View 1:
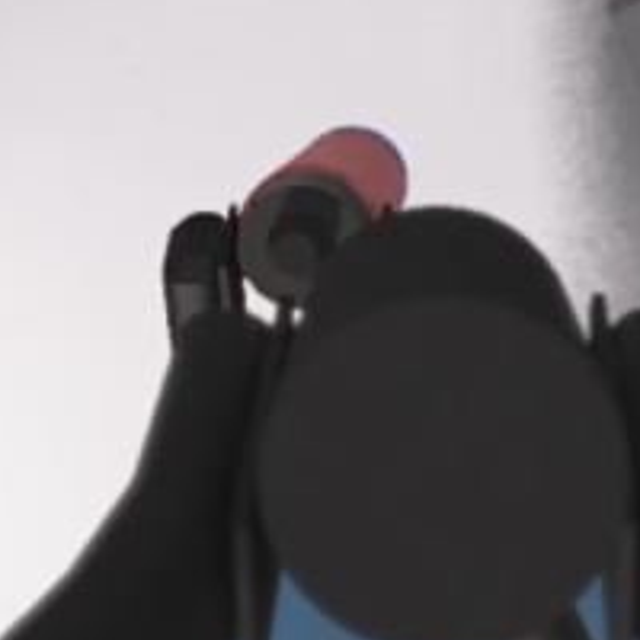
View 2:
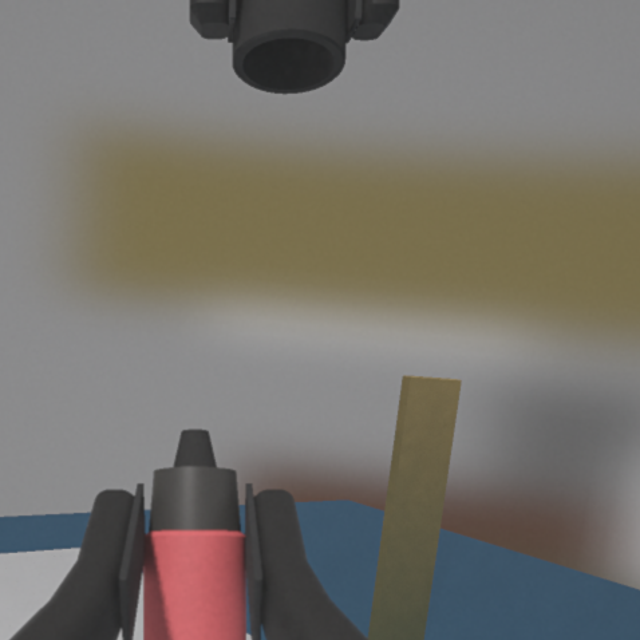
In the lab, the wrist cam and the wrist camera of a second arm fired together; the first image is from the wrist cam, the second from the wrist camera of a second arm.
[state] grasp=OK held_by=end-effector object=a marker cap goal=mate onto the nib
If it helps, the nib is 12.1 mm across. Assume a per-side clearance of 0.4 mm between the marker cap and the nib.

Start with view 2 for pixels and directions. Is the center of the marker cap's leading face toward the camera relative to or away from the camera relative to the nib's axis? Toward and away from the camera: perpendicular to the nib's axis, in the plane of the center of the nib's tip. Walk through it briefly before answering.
Leading end at (288, 65), nib at (195, 431)
Gap along the axis ≈ 52.1 mm
Pushed straight on, it lands at (292, 432)
Its miss has a component of 2.2 px away from the camera
Scale that way ≈ 1.2 px/mm
Offset = 2.2 / 1.2 = 1.8 mm
Final answer: Away
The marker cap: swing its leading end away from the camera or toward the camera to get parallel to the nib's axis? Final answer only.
Toward
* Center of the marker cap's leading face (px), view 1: (437, 341)
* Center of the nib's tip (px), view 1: (294, 255)
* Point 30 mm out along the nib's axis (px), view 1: (254, 306)
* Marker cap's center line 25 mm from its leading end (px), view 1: (442, 455)
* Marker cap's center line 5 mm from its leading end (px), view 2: (289, 30)
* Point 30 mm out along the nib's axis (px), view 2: (195, 213)
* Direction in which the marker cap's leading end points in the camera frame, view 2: [-0.03, 1.00, -0.06]
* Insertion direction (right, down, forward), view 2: [0.00, 1.00, -0.10]
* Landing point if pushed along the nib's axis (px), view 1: (449, 240)
